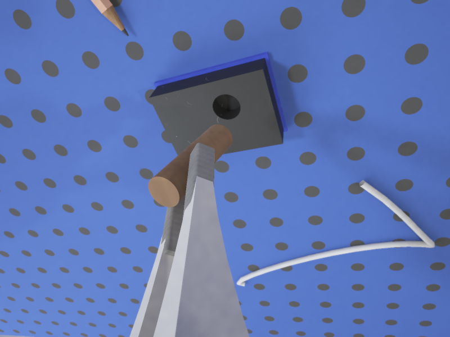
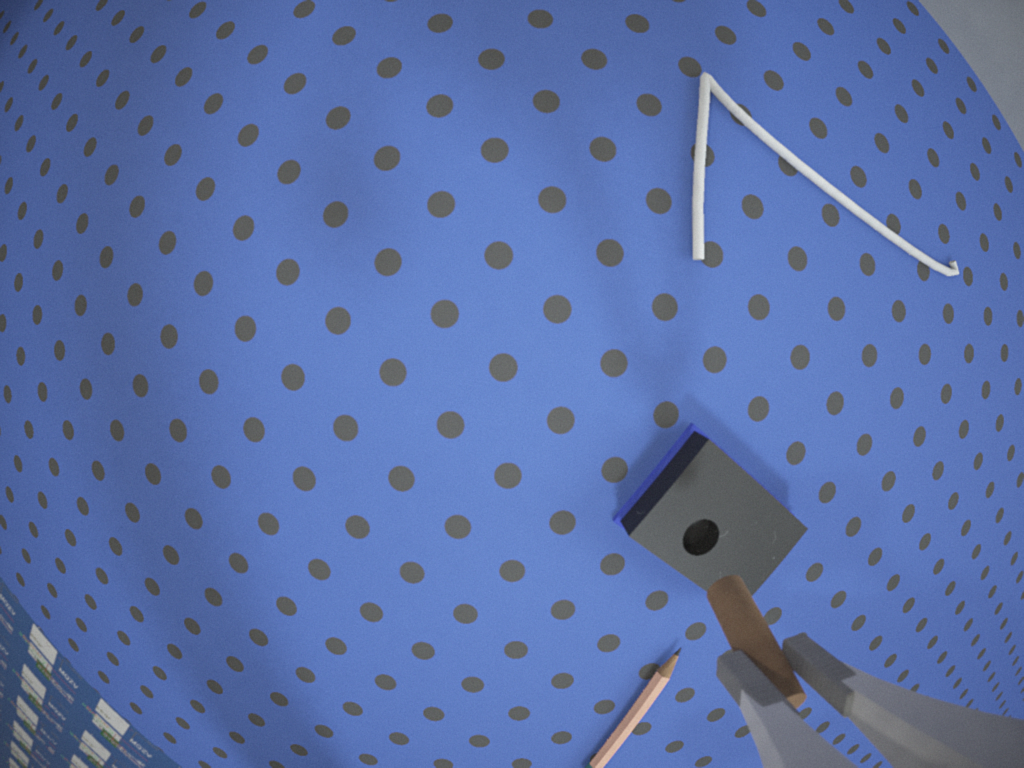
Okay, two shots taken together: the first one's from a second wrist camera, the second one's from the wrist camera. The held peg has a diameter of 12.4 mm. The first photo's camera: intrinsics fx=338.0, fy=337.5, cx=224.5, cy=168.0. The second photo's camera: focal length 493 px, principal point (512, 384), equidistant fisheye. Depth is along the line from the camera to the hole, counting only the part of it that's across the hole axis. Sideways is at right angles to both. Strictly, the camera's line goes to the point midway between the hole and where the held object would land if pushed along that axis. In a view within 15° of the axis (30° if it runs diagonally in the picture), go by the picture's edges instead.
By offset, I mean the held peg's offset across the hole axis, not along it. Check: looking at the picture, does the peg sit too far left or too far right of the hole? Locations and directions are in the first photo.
Too far right
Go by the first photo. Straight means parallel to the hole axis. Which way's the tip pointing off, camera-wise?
Away from the camera.
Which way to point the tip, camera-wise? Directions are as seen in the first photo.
Toward the camera.
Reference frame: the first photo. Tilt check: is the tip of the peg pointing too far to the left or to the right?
right
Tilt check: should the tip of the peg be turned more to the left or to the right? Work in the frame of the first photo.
left
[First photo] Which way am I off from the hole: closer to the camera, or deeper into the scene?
Closer to the camera.
